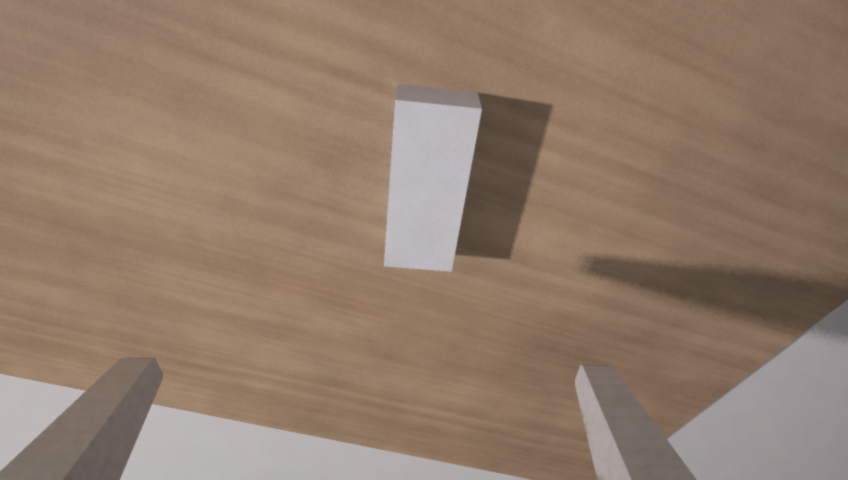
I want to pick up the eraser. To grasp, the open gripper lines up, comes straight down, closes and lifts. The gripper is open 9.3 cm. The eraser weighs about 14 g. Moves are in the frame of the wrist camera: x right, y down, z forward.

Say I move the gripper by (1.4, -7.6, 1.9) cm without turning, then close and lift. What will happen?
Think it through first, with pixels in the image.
Open fingertips: (252, 57) and (606, 66)
Their height above the table: 0.7 cm
Way in: clear.
Between the pads: nothing. They close 0.5 cm to the side of it.
Answer: The fingers miss it, and close on air.

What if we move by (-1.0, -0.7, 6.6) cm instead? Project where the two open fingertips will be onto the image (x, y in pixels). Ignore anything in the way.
(235, 298) and (490, 302)

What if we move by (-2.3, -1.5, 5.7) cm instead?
(188, 278) and (457, 283)
